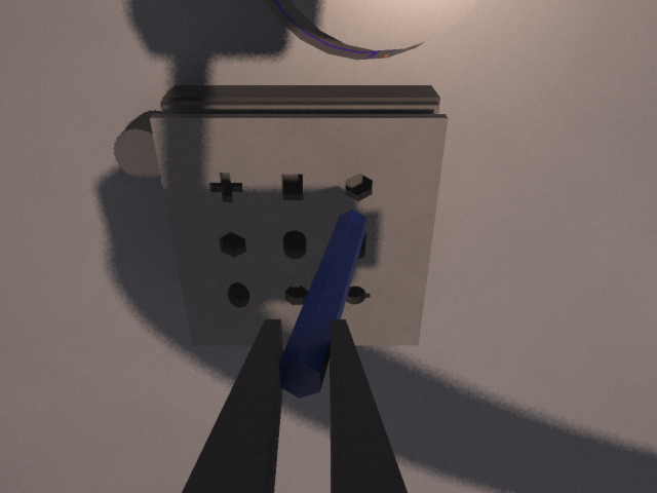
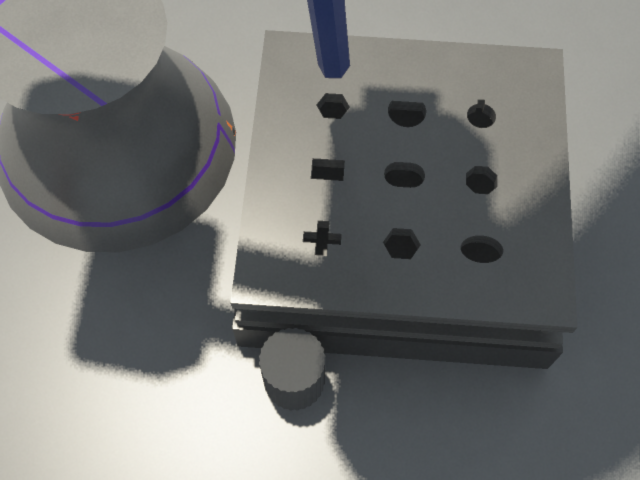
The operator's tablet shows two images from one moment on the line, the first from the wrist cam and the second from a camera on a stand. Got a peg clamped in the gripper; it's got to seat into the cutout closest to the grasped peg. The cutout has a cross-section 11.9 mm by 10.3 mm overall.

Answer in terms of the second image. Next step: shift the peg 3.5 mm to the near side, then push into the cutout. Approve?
Not yet. That move goes the wrong way. Tilt the peg's rear end 4° right and 11° to the far side, pivoting on its tip. Shift the peg 3.5 mm to the far side. Then push it straight in.

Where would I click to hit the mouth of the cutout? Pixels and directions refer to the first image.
(358, 187)

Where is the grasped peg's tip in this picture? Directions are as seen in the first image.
(352, 222)

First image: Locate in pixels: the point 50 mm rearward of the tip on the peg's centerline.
(323, 307)

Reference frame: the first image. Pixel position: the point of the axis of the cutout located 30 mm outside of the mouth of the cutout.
(363, 225)

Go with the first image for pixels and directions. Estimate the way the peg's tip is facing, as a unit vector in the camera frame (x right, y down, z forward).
[0.19, -0.47, 0.86]

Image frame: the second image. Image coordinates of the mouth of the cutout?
(333, 105)

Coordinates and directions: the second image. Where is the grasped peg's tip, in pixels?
(334, 65)

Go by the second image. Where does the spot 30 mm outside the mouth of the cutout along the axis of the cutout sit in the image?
(334, 51)

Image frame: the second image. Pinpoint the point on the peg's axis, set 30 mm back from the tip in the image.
(327, 17)

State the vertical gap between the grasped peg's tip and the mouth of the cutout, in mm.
27.8 mm

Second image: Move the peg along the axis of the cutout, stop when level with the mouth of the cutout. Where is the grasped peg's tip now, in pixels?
(332, 114)

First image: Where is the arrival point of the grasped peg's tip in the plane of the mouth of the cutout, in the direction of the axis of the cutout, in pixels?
(349, 187)

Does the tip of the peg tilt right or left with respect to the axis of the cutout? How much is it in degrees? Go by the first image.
right, 10°

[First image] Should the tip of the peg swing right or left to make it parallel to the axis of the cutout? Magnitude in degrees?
left, 10°
